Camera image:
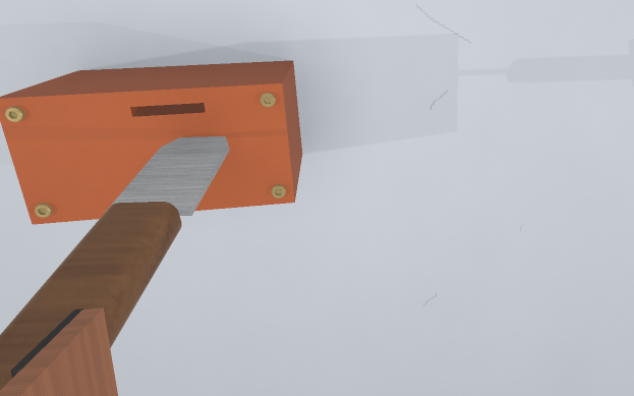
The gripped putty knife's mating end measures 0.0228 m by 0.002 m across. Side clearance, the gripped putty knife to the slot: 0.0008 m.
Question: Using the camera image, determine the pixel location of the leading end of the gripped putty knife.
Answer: (203, 138)
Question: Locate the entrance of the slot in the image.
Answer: (168, 109)
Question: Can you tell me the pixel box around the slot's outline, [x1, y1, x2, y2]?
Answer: [130, 102, 205, 116]
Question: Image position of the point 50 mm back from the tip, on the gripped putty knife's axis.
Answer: (140, 225)
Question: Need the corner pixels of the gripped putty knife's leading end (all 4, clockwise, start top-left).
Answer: (180, 137), (225, 136), (225, 138), (180, 139)
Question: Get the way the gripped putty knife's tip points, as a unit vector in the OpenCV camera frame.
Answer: [-0.04, -0.47, 0.88]
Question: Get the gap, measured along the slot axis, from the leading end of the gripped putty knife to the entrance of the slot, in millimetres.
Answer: 2 mm
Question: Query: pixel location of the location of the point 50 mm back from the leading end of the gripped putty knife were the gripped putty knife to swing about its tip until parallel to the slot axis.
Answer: (153, 197)
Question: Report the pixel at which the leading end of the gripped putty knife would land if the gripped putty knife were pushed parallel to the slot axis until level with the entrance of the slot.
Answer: (204, 136)
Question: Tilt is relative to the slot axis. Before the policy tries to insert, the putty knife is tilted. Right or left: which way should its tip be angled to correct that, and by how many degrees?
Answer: Left, 6 degrees
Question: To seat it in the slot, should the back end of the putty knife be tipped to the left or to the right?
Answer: right
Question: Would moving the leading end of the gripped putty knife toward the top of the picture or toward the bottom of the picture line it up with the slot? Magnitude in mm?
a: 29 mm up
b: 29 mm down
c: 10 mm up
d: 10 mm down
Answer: c
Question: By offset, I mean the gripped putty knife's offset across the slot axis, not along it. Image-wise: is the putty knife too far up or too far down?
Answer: Too far down
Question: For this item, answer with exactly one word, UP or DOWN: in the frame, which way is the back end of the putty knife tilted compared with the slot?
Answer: DOWN
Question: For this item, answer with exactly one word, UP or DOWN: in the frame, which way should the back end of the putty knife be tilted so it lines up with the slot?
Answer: UP
